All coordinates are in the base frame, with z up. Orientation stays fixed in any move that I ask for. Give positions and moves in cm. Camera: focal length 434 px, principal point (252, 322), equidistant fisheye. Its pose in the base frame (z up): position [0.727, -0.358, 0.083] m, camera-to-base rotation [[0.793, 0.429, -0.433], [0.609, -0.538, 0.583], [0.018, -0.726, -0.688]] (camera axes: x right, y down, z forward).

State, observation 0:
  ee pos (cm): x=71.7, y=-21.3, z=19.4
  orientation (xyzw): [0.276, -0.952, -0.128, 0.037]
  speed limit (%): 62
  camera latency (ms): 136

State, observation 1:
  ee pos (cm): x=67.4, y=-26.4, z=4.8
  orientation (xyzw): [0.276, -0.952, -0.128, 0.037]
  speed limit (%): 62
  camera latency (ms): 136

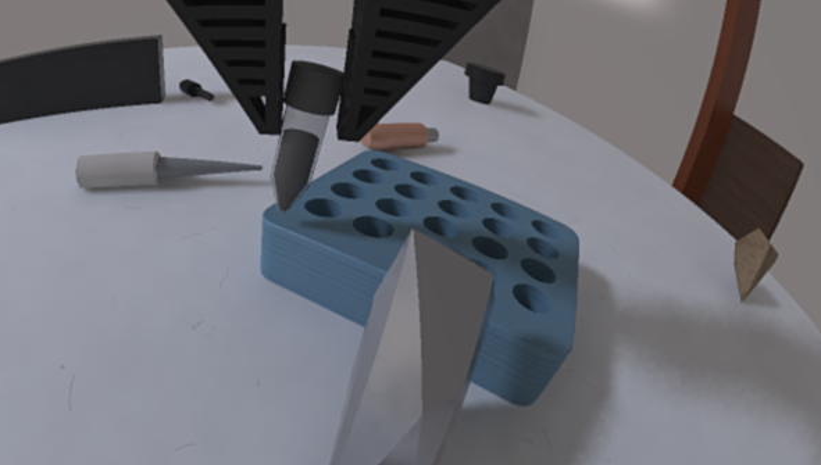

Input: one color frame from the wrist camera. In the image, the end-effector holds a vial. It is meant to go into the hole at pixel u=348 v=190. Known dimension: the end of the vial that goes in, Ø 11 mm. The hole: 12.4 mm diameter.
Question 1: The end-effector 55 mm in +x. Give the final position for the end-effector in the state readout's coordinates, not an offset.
x=72.9, y=-26.4, z=4.8

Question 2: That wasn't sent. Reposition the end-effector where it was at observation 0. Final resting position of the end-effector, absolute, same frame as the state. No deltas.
x=71.7, y=-21.3, z=19.4
